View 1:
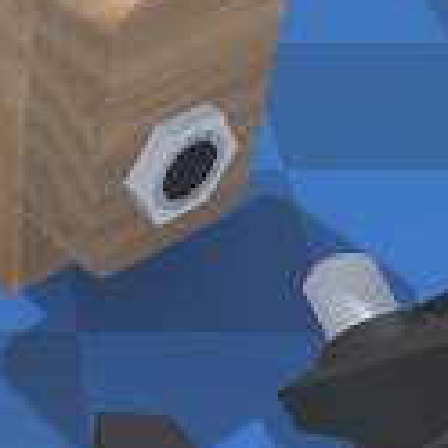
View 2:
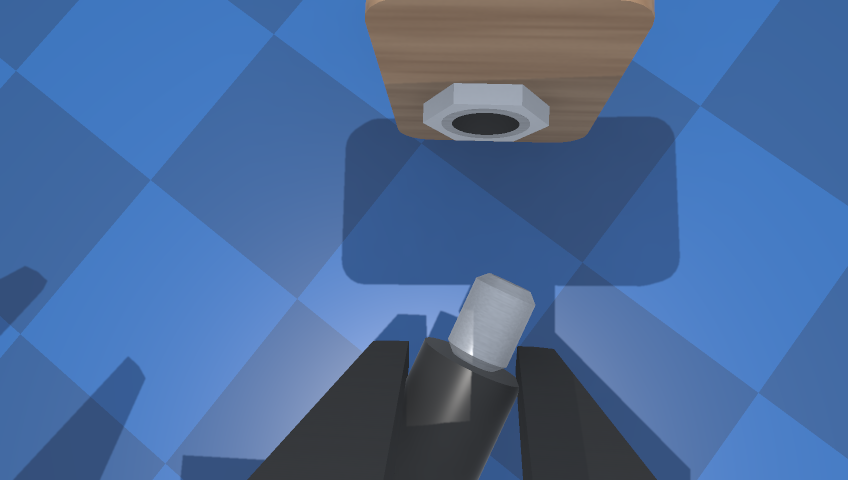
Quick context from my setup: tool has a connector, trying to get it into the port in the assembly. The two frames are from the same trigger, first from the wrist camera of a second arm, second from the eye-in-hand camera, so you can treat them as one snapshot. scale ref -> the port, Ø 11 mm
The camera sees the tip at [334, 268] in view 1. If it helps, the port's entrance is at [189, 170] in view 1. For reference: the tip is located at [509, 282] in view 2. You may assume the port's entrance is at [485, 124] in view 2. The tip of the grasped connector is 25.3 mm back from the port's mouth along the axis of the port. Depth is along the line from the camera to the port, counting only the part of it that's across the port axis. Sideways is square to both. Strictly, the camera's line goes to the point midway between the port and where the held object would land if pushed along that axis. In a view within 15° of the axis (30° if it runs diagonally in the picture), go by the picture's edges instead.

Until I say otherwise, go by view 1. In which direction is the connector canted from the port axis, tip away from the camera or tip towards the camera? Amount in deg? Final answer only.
away, 10 degrees
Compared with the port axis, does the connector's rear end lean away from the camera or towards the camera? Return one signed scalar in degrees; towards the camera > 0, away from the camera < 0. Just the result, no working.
+10
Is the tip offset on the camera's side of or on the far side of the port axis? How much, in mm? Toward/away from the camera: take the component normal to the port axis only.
far side, 5.6 mm
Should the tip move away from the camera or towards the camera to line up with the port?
towards
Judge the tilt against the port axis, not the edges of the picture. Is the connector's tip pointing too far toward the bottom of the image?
No
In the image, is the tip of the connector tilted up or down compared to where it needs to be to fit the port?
up
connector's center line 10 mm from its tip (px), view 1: [364, 324]
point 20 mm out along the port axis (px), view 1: [287, 244]
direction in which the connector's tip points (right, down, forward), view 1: [-0.18, -0.74, 0.65]
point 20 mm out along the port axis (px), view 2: [481, 246]
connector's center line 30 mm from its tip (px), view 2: [431, 450]
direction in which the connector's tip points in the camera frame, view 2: [0.42, -0.91, -0.02]
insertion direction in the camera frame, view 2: [0.04, -0.99, 0.16]
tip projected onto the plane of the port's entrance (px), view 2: [513, 131]
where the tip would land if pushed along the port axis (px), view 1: [209, 174]
